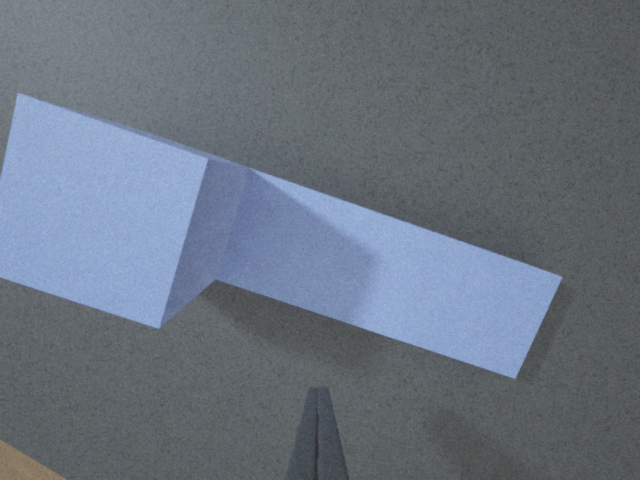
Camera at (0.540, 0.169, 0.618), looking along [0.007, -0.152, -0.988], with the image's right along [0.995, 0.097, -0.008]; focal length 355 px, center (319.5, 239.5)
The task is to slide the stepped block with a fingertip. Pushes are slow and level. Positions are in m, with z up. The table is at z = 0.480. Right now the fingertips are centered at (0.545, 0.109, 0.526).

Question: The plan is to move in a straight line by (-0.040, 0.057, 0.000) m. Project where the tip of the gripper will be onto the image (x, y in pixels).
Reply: (184, 181)

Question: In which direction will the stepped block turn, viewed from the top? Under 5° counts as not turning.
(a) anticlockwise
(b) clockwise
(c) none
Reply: c

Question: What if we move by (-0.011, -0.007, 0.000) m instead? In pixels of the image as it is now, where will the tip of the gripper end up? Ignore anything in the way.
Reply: (277, 420)

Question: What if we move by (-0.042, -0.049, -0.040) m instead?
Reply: (206, 443)
